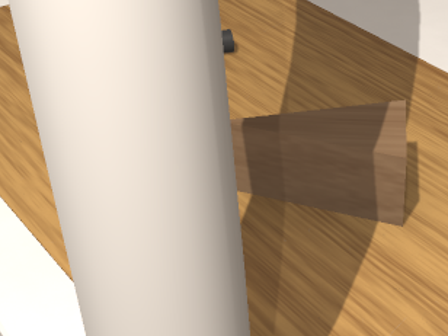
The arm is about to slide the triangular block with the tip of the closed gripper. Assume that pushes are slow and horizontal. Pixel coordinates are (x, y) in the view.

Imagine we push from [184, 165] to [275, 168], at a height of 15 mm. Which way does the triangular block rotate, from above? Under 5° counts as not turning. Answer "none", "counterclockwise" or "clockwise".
none
